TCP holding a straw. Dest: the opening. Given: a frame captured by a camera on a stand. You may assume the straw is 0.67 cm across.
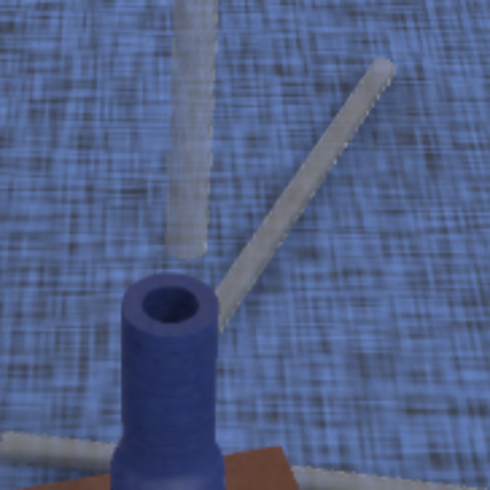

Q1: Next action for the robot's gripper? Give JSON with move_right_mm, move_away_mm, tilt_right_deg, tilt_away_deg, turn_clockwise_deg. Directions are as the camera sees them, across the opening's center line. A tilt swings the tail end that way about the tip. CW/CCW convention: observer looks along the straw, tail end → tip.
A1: {"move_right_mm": -2.5, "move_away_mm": -1.3, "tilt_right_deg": -1, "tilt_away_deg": -3, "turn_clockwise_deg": 0}

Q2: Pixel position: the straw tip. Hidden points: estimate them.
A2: (186, 246)

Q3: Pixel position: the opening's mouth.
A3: (170, 304)

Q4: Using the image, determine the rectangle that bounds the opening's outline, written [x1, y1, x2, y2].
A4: [141, 286, 198, 323]

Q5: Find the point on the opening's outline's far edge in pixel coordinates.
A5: (170, 286)

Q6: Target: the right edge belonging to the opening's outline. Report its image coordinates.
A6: (198, 305)

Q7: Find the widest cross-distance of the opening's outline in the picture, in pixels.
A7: 57 px

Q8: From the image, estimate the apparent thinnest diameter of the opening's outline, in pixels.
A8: 37 px

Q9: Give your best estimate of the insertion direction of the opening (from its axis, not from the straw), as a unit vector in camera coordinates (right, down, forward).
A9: [0.01, 0.84, 0.55]

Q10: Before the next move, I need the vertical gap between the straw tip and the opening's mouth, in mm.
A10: 11.2 mm

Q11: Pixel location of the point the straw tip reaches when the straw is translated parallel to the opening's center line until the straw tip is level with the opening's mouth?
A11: (185, 299)
